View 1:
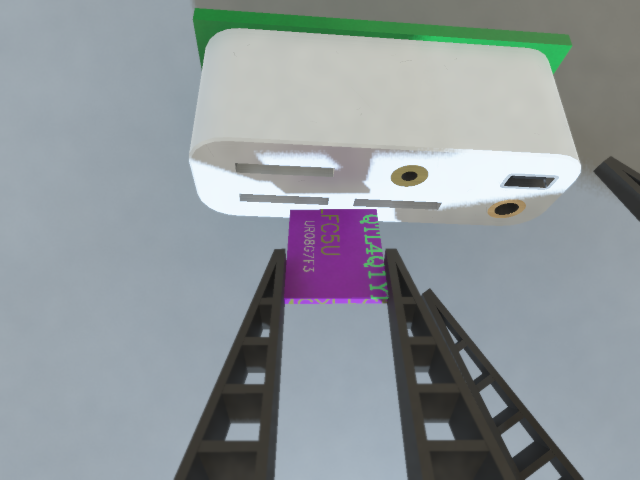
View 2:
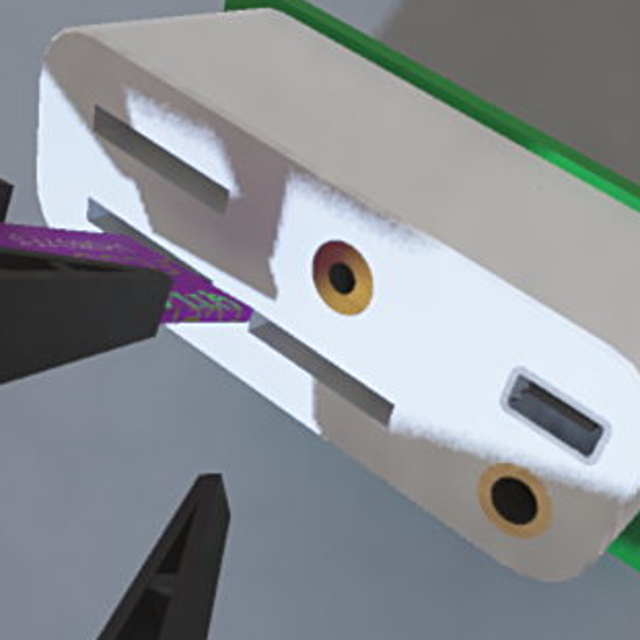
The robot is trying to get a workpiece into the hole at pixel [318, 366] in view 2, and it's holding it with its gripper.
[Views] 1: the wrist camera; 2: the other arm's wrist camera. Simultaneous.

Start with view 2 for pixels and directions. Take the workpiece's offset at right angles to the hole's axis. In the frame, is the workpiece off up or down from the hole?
up
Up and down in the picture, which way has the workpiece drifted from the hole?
Up
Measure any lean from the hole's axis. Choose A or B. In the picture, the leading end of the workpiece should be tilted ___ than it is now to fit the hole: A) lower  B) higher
B
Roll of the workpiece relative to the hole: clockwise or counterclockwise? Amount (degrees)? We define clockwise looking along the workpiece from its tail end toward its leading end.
5.0° counterclockwise
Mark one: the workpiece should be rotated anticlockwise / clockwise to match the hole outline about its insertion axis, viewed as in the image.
clockwise
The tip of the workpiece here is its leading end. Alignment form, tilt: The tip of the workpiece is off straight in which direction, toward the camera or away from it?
The tip is off straight by 13.4° away from the camera.
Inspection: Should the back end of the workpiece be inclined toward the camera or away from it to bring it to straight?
The back end should be inclined 13.4° away from the camera.
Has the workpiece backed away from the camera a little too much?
Yes
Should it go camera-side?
Yes.
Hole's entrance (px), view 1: [397, 204]
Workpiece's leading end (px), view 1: [333, 211]
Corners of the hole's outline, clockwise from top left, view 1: [354, 198], [442, 202], [438, 209], [352, 206]
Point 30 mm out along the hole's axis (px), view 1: [405, 299]
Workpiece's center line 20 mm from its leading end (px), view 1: [335, 263]
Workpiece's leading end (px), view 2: [186, 277]
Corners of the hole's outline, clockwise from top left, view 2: [252, 307], [395, 404], [387, 428], [247, 331]
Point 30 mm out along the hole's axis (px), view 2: [156, 453]
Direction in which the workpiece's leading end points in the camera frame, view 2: [0.43, -0.13, 0.89]
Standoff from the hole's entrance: 7 mm
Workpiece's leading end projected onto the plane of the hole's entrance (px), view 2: [220, 264]
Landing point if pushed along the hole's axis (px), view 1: [332, 191]
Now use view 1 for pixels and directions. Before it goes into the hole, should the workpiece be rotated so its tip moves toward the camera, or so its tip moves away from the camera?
It should be rotated so its tip moves toward the camera.
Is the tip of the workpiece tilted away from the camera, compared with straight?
Yes
